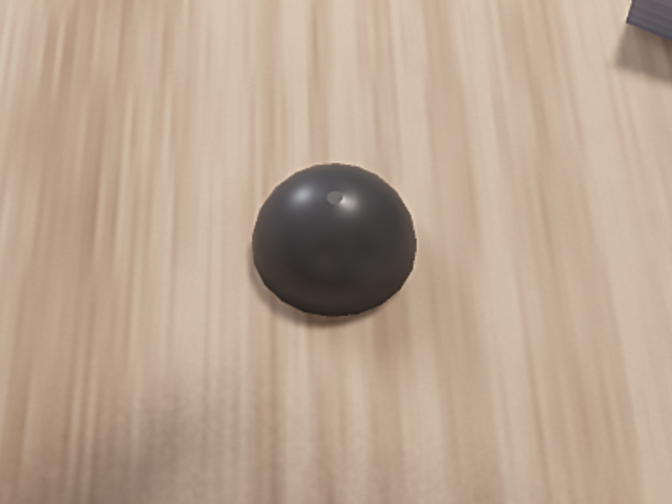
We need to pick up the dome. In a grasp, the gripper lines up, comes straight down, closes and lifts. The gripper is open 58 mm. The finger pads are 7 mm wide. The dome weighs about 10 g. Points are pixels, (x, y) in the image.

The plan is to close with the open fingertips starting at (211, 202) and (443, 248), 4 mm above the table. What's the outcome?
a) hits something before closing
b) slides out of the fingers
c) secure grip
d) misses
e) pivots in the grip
c
